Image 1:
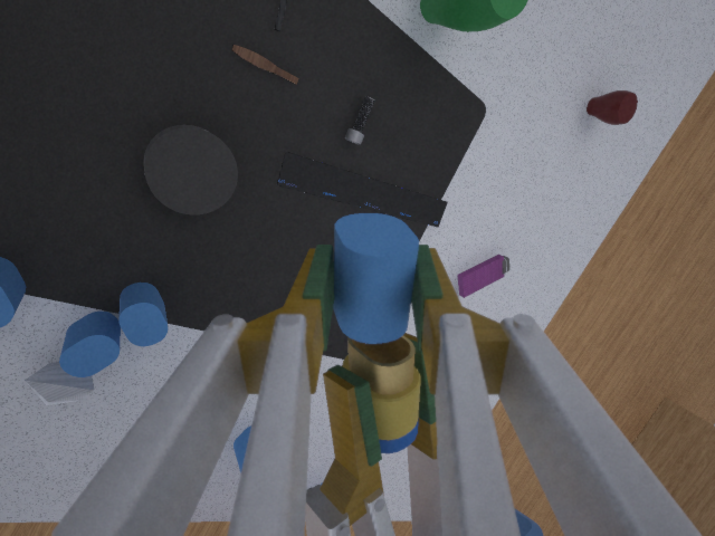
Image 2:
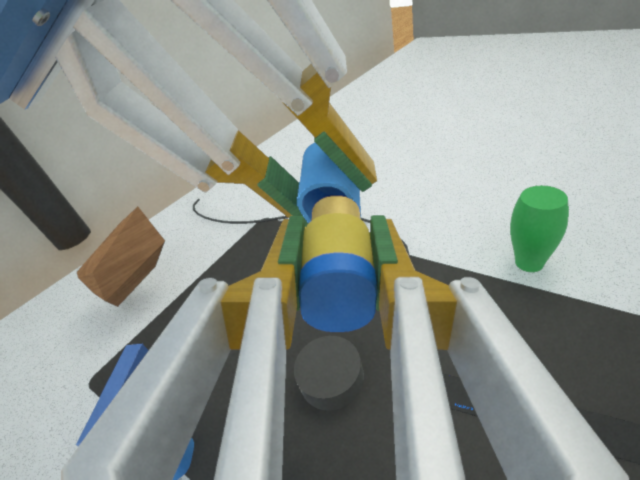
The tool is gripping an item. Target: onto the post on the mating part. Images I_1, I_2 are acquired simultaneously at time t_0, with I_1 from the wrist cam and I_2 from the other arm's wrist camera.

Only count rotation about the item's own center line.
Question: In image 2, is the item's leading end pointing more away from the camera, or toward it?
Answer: Toward
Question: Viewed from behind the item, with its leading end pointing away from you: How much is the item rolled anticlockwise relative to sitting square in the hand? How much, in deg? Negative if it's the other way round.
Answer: 16
